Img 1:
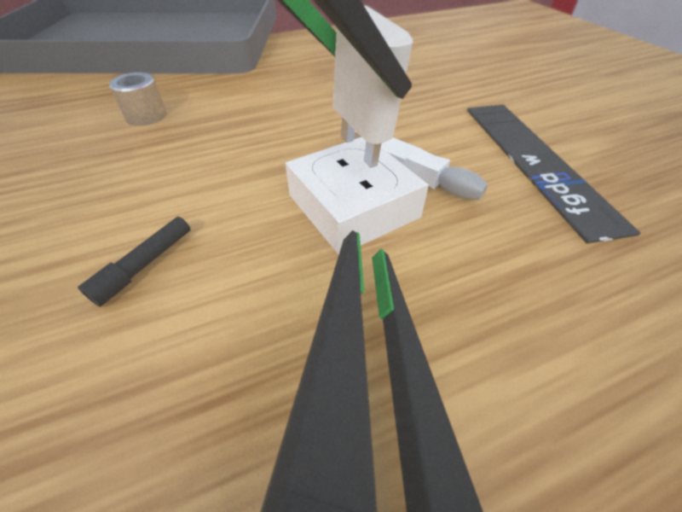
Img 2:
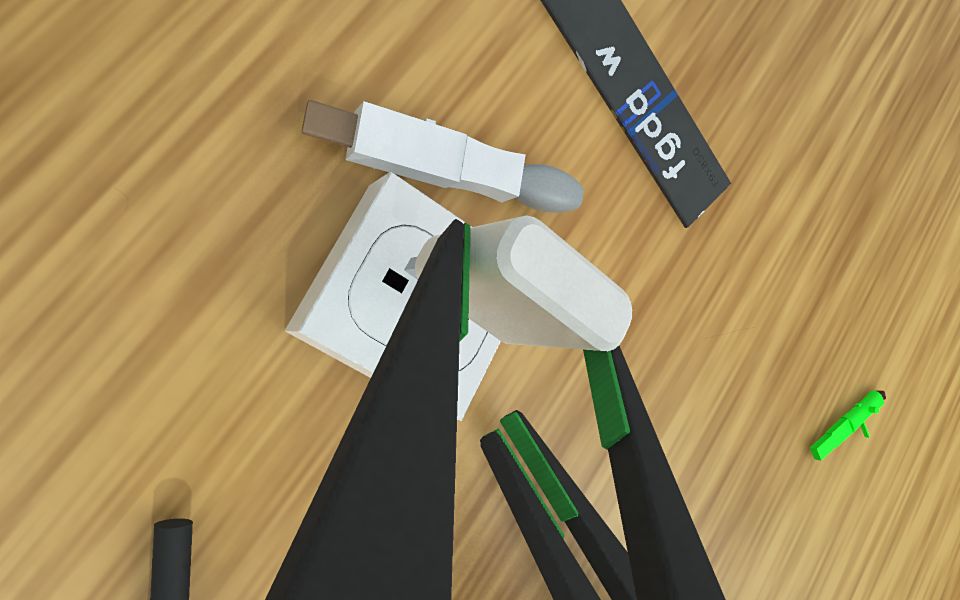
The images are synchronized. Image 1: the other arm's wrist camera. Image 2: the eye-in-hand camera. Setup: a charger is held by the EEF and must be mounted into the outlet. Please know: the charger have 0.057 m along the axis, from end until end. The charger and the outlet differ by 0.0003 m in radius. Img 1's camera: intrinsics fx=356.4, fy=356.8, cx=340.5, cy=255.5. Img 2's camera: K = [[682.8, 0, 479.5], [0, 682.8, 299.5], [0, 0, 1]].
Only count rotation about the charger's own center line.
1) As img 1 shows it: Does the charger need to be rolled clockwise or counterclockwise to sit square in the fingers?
Counterclockwise

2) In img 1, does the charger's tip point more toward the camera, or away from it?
Away
